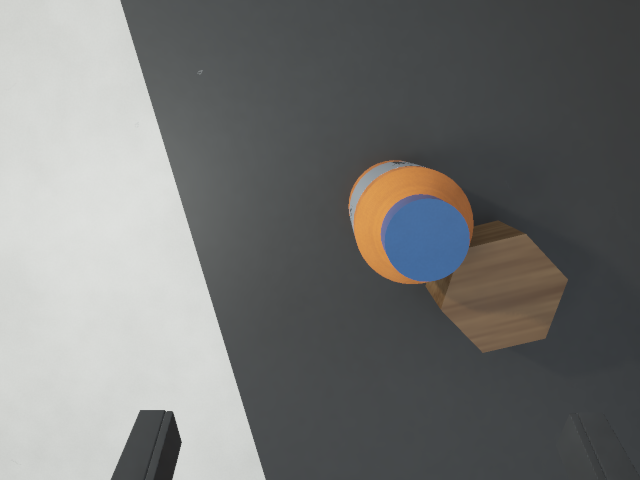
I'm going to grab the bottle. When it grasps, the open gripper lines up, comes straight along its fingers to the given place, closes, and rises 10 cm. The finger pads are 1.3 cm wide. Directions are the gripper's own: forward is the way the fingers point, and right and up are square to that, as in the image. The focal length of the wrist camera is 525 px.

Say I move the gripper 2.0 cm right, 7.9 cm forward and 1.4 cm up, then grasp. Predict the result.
It's held firmly, and lifts cleanly.

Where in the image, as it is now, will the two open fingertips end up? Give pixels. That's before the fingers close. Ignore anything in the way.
(278, 213) and (550, 213)

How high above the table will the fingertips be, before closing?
7.5 cm
